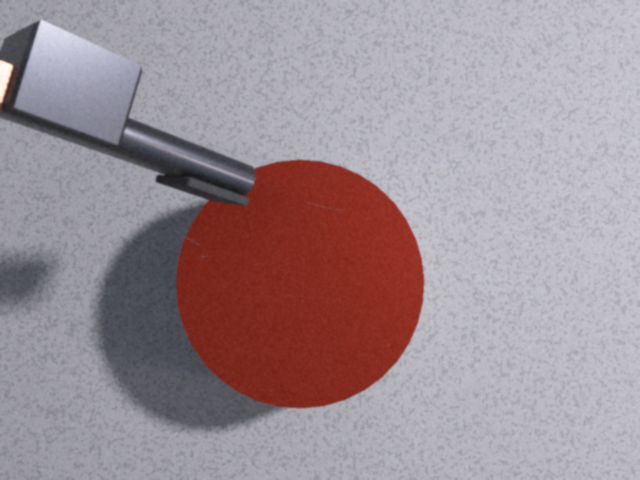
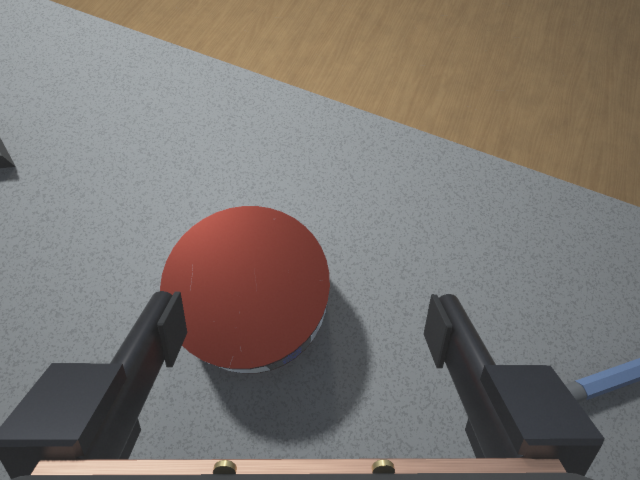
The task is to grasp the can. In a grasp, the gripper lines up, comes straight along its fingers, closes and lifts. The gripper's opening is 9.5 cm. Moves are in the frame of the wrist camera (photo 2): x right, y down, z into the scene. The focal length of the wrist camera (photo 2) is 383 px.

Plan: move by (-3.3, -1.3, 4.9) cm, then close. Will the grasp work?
Yes
